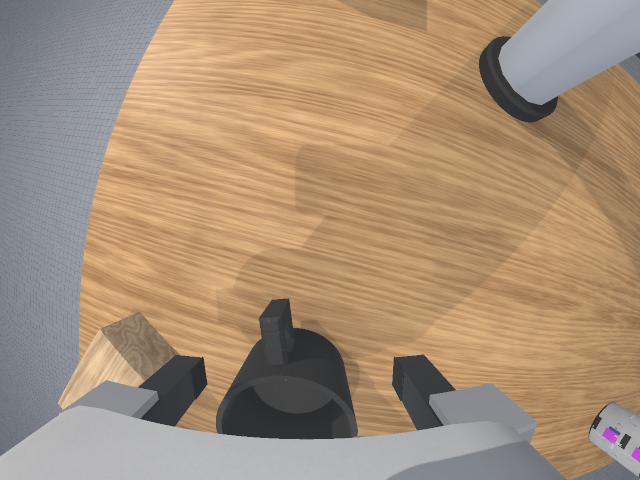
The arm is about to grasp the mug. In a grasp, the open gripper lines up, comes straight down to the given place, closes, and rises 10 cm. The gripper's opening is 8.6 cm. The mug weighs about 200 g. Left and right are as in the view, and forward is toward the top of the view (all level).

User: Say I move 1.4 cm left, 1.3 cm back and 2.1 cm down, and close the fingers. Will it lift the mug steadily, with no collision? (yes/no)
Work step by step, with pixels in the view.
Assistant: Open fingertips: (197, 374) and (355, 378)
Their height above the table: 7.6 cm
Way in: clear.
The fingers overlap it by 0.5 cm from their tips.
They meet a corner or a slope.
That's too steep for friction to hold.
Answer: no

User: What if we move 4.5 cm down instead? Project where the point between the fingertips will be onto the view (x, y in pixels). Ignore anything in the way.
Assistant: (302, 341)

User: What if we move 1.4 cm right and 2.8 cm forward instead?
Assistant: (330, 316)

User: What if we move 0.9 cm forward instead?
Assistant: (296, 356)

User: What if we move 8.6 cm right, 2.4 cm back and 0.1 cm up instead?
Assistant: (467, 404)

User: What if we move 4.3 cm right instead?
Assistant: (391, 372)

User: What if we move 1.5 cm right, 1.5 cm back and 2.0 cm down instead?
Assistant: (329, 384)

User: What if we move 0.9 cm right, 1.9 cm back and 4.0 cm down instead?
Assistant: (317, 373)
